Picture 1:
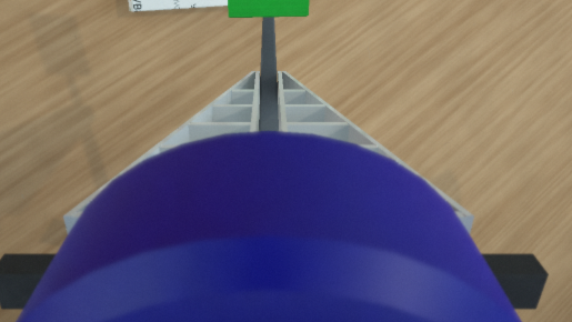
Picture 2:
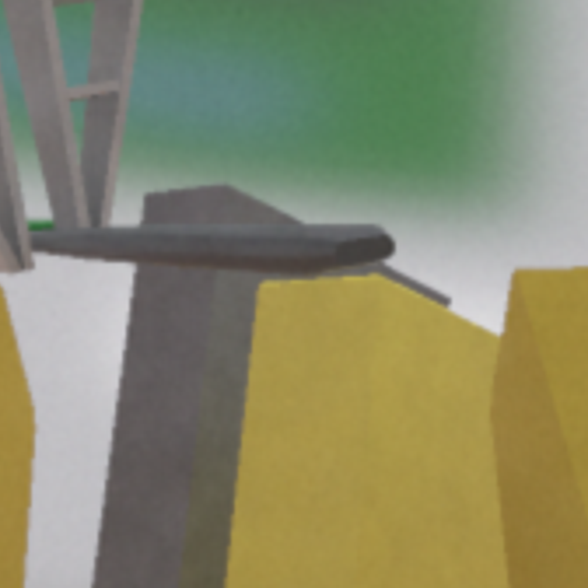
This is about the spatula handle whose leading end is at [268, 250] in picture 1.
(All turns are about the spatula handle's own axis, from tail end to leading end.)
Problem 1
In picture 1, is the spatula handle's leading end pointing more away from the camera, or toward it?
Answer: Away
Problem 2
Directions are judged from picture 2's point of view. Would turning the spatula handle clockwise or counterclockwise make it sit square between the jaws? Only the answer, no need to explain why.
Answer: Counterclockwise
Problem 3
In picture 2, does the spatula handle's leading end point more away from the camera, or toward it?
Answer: Toward
